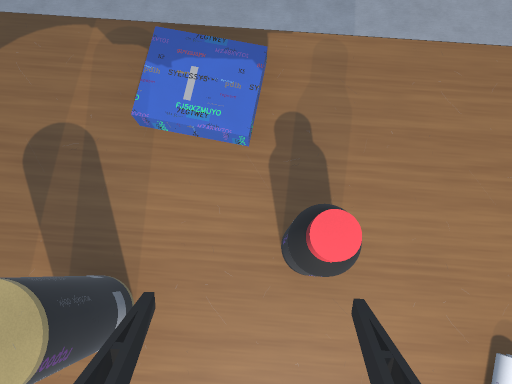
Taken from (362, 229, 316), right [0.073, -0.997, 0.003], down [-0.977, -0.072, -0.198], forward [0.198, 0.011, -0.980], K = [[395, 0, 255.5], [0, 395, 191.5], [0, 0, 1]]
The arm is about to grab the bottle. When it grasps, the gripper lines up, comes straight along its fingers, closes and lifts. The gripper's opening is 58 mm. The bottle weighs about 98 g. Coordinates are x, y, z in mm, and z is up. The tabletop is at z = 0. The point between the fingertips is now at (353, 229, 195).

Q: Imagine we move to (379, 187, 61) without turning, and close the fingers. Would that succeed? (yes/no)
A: yes

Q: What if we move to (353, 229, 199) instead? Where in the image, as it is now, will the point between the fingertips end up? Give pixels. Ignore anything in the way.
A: (253, 304)

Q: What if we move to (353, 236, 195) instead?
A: (231, 301)

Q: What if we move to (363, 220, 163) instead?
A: (280, 271)
